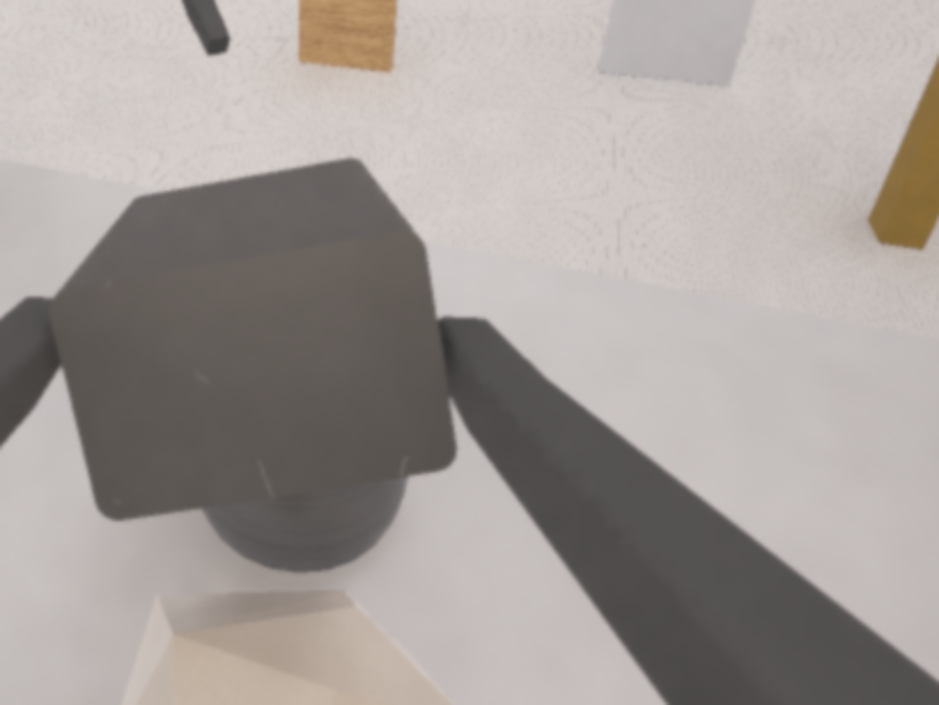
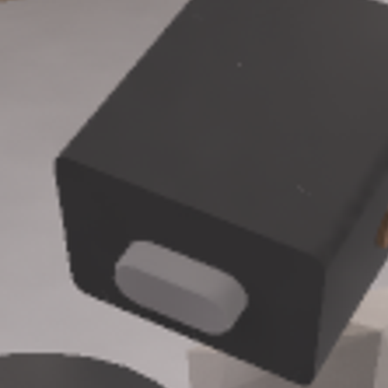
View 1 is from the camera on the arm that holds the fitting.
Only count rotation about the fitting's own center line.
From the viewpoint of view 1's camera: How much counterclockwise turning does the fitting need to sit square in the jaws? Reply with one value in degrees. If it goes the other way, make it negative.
-13

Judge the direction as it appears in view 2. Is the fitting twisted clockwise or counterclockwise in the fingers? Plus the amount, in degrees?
13 degrees clockwise

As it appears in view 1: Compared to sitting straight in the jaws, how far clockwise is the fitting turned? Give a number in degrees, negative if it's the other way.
-13

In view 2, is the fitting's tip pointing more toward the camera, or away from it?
Toward

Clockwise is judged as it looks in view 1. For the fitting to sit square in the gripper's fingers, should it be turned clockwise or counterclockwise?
Clockwise
